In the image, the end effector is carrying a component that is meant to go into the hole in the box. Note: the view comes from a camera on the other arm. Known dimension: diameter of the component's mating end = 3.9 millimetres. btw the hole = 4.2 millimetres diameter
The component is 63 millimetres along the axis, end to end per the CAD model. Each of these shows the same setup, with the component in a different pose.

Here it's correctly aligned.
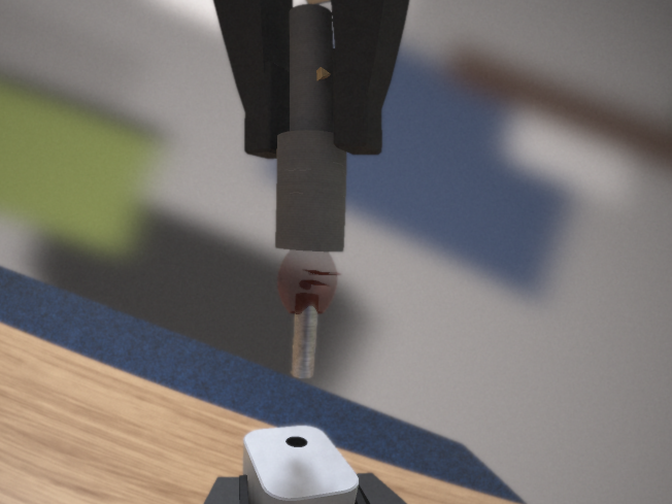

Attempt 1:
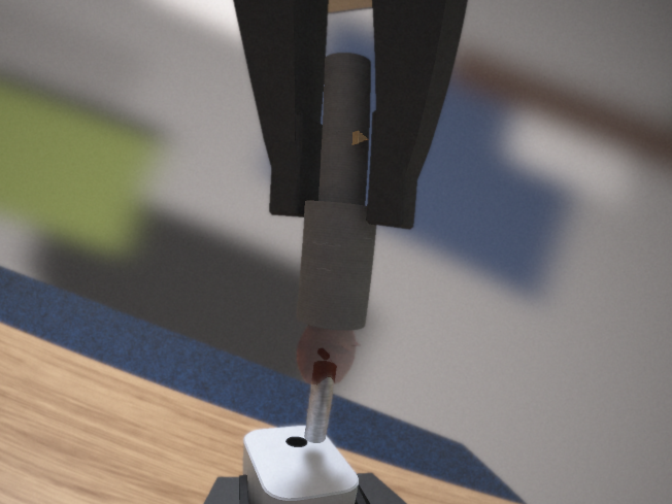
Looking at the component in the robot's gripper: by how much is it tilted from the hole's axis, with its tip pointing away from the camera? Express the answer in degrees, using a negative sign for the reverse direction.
+1
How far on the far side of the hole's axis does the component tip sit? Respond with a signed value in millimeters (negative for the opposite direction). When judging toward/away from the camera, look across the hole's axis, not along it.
-2.5
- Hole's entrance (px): (296, 441)
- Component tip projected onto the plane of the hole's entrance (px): (313, 450)

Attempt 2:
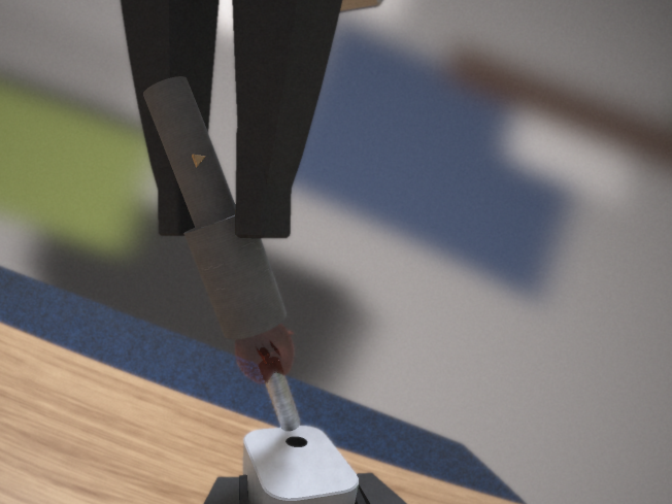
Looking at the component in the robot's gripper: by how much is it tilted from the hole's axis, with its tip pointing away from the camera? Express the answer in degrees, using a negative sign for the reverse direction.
+8
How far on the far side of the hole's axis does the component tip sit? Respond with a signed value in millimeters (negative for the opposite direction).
+2.5
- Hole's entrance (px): (296, 441)
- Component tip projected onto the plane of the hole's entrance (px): (290, 434)

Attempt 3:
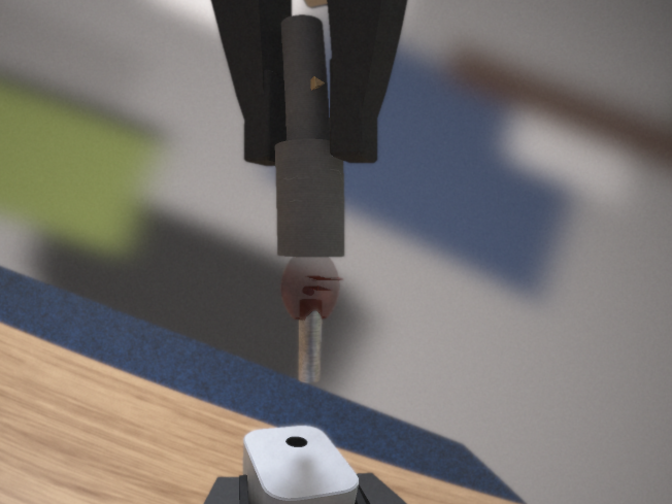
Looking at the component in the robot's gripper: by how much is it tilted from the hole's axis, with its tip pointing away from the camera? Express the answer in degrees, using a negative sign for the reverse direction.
-1
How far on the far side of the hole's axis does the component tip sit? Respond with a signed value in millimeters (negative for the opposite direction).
+0.7
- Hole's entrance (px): (296, 441)
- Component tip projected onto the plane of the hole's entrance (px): (303, 440)

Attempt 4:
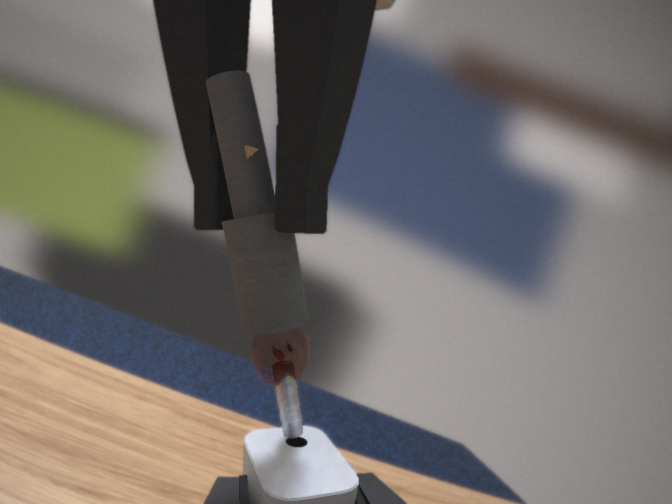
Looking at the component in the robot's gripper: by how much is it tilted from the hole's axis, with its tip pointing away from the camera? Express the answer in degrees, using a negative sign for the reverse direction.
+3
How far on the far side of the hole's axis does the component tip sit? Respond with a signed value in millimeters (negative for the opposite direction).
+1.1
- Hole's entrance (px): (296, 441)
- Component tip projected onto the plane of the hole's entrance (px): (292, 438)

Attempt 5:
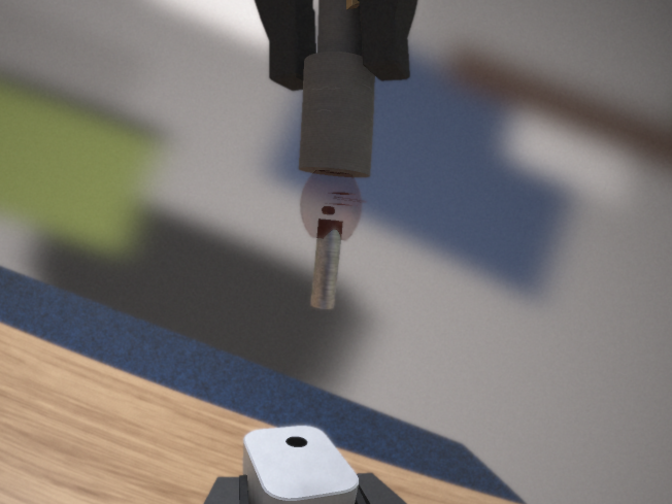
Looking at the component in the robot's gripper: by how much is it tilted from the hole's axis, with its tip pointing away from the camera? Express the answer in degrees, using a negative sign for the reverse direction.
+1
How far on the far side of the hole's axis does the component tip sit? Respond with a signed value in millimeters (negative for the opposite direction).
-1.3
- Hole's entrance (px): (296, 441)
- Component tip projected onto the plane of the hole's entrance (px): (309, 446)

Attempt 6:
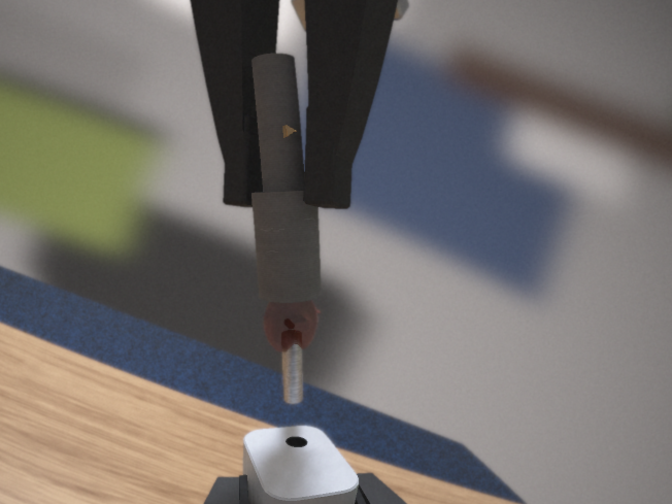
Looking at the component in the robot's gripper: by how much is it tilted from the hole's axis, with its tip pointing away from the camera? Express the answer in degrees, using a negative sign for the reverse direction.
+6
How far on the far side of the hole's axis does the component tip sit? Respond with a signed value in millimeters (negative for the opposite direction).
+7.9
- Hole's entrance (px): (296, 441)
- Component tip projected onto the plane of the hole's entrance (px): (291, 422)

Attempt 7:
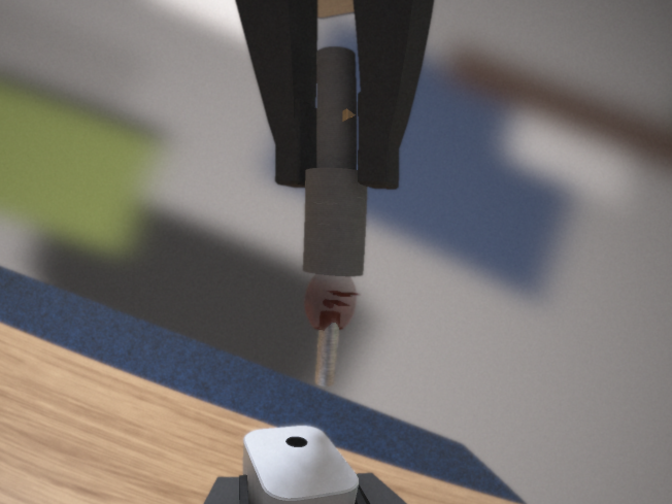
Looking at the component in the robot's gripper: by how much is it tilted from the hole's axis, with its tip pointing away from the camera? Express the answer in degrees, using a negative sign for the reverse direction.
0
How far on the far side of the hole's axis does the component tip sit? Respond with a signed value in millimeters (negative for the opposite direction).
+8.2
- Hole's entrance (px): (296, 441)
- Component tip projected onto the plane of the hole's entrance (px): (320, 423)
